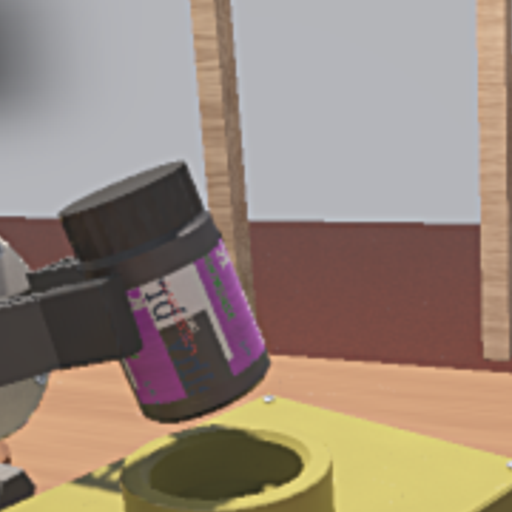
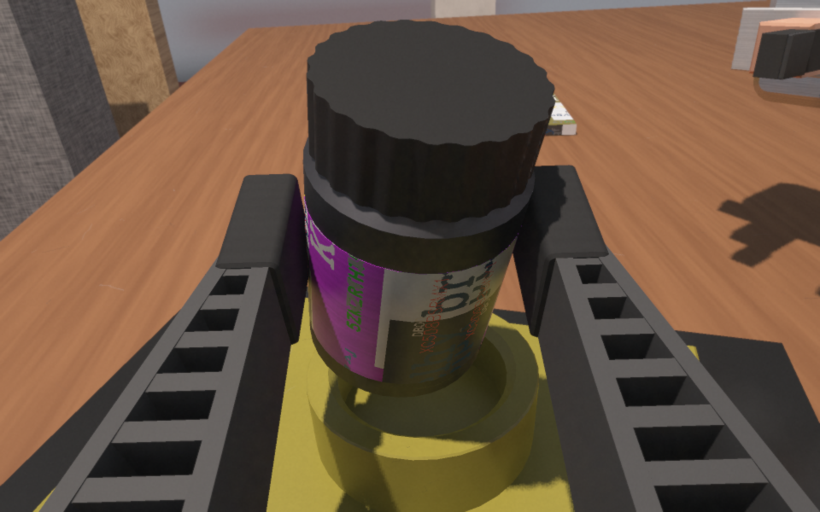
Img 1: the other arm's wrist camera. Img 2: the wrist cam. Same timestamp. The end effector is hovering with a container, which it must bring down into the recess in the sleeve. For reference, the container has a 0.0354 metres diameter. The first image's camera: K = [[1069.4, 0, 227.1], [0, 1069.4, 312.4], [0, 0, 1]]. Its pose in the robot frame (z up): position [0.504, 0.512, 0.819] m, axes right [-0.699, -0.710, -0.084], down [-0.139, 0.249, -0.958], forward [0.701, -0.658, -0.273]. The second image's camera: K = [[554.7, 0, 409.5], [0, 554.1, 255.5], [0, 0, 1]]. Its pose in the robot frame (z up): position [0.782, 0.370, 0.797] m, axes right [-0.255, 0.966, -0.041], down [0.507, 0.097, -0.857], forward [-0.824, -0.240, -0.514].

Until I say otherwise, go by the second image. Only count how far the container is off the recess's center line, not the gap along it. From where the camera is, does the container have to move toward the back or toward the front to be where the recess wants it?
back
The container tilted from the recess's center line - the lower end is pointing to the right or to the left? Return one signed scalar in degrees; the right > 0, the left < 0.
-8
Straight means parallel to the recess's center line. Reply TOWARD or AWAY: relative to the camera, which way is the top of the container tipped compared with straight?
TOWARD
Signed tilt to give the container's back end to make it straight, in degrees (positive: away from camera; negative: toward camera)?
+15°
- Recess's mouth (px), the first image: (225, 461)
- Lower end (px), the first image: (209, 392)
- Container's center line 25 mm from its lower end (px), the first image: (171, 304)
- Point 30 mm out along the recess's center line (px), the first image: (215, 348)
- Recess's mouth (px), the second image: (421, 363)
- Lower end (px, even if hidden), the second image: (396, 326)
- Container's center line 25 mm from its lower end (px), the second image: (408, 240)
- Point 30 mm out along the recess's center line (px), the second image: (417, 252)
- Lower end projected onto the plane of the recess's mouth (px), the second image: (400, 383)
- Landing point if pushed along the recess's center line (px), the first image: (214, 451)
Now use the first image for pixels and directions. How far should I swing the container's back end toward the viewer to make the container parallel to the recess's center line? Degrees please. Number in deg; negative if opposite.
+1
